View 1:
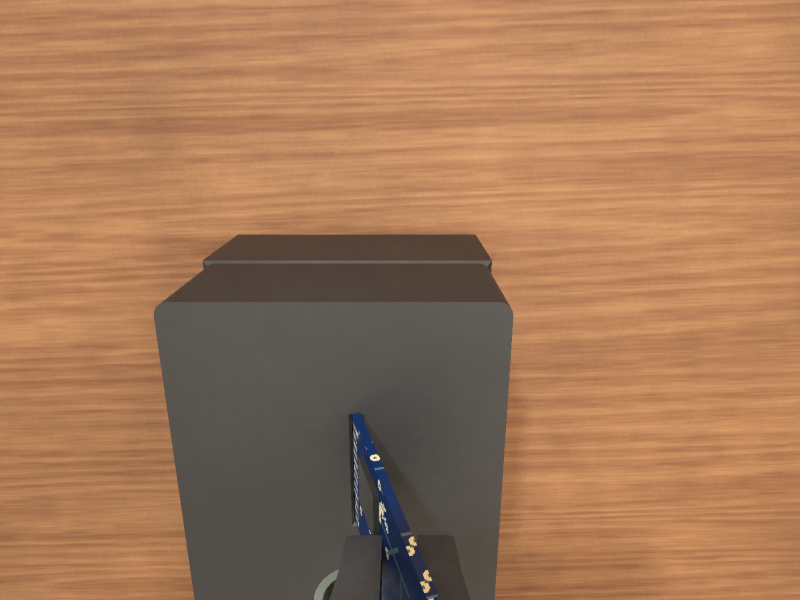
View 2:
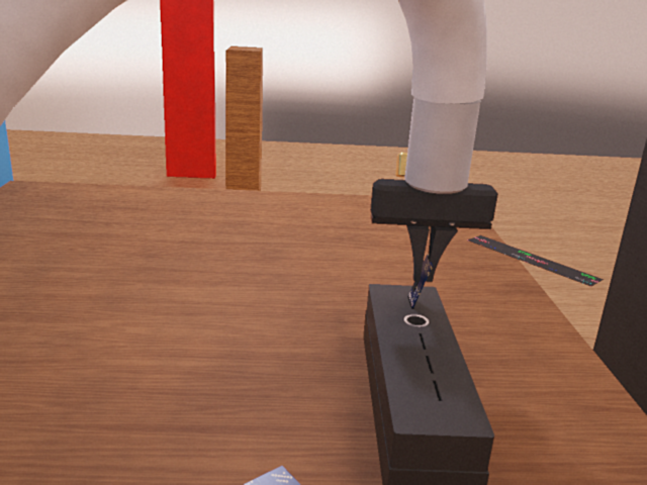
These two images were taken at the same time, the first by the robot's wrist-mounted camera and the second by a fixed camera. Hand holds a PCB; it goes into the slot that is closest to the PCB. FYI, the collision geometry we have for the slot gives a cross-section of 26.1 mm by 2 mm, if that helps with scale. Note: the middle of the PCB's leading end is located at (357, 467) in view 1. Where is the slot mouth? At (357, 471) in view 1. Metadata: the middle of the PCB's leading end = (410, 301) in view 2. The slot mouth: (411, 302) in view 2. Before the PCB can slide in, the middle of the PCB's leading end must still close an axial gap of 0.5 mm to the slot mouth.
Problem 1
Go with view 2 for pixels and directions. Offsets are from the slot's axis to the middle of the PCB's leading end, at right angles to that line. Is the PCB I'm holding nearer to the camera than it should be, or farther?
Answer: It's farther than it should be.
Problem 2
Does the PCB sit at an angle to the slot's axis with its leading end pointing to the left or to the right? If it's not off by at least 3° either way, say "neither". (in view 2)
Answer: Left
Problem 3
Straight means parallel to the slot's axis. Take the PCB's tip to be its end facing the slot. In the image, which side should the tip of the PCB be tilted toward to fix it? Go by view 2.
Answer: Right
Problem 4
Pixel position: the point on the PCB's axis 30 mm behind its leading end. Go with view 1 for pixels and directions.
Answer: (396, 577)
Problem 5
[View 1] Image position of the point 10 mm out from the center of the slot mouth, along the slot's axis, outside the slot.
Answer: (354, 503)
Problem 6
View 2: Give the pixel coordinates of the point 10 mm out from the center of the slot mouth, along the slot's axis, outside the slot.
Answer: (412, 293)
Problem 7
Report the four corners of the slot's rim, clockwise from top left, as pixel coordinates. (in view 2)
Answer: (408, 296), (410, 296), (414, 309), (411, 308)
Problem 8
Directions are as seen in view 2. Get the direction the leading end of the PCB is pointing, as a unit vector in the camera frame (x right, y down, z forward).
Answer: [-0.33, 0.87, 0.37]
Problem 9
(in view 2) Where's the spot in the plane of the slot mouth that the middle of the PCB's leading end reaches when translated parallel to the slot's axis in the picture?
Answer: (410, 301)
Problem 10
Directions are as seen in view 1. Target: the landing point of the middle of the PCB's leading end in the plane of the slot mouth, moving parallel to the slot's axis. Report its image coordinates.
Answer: (357, 466)
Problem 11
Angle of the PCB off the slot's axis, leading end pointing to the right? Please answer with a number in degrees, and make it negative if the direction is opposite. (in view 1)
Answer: -16
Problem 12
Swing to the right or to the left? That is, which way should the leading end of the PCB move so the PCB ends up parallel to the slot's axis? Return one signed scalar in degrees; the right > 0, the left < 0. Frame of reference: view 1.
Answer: 16
